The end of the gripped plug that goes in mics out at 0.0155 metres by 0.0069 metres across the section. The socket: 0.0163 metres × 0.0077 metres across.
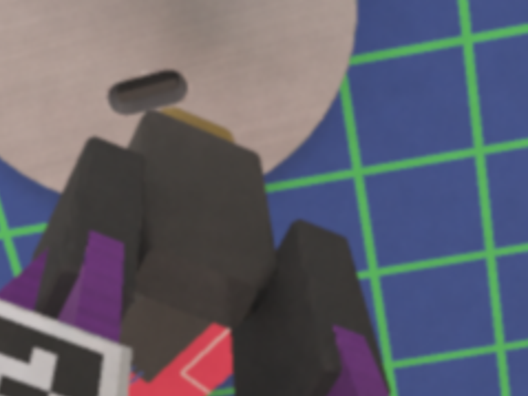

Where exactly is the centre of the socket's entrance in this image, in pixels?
[147, 92]

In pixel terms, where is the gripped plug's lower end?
[193, 133]

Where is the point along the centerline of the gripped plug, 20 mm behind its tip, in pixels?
[193, 188]

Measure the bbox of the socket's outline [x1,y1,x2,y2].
[107, 69, 187, 115]

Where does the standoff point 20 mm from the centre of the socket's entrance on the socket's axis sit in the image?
[142, 141]

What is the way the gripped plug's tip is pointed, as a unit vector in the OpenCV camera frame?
[0.00, -0.28, 0.96]

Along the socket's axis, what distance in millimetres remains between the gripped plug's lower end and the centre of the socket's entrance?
18 mm

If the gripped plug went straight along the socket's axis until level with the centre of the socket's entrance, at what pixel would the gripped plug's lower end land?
[193, 90]

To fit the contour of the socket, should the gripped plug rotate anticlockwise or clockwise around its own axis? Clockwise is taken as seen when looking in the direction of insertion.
anticlockwise

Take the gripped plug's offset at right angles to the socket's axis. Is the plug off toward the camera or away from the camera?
toward the camera

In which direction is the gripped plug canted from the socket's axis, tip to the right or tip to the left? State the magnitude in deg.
0 degrees

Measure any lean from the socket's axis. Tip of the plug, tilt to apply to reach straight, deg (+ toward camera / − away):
3°

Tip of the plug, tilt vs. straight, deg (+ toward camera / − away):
-3°

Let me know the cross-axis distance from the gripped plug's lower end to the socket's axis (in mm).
9
